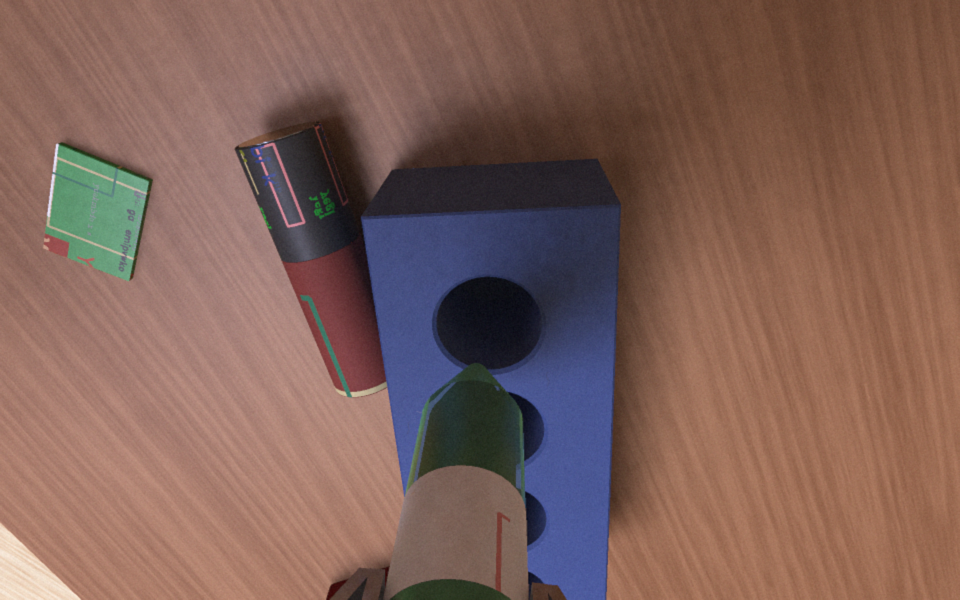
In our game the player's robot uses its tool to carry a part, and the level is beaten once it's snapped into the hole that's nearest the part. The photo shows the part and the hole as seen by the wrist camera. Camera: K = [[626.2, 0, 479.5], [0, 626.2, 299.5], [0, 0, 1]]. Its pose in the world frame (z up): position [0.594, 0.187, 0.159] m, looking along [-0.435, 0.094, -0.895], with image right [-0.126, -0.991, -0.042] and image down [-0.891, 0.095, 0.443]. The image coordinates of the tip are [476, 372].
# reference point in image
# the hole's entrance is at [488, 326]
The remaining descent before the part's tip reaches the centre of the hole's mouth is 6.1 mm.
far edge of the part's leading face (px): [475, 382]
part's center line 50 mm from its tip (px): [459, 560]
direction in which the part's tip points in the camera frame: [0.04, -0.44, 0.90]
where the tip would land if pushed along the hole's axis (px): [477, 358]
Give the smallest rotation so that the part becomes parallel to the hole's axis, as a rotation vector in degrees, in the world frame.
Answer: [0, 0, 0]
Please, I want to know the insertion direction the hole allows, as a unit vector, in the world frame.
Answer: [0.00, 0.00, -1.00]
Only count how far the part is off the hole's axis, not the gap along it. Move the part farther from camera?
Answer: No
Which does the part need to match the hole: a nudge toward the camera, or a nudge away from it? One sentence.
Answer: It needs a nudge toward the camera.
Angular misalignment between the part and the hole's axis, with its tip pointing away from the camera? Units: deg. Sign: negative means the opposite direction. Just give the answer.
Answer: 0
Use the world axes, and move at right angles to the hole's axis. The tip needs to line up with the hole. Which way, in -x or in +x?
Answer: +x
